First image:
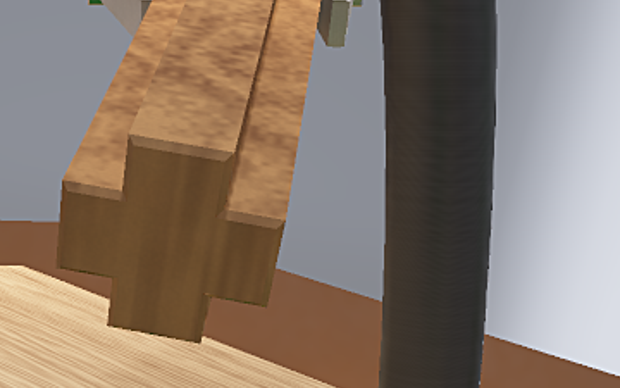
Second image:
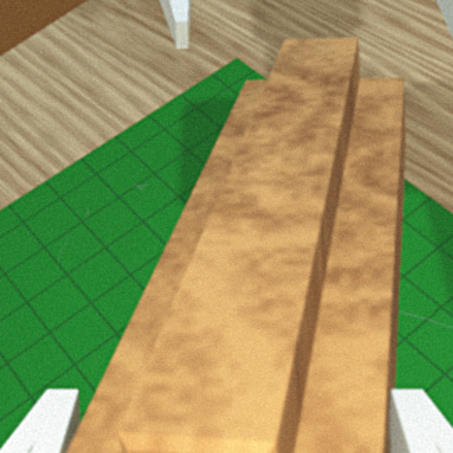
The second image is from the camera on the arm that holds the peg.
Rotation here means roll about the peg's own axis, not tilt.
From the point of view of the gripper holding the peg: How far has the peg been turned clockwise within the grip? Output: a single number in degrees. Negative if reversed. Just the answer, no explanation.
-5

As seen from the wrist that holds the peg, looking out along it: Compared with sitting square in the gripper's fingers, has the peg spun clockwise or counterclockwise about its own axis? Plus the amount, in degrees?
Counterclockwise, 5 degrees

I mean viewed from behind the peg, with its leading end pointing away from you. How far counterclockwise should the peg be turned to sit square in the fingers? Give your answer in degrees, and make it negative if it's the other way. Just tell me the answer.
-5
